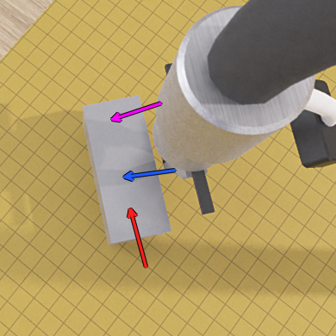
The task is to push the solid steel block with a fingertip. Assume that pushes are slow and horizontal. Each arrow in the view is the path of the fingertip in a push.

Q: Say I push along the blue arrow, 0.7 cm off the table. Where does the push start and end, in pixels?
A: From [174, 170] to [124, 176]

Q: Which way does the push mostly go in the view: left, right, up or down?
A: left

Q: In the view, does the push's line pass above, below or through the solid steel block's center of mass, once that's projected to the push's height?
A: Through it

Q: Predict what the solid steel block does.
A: It slides along with almost no turn.
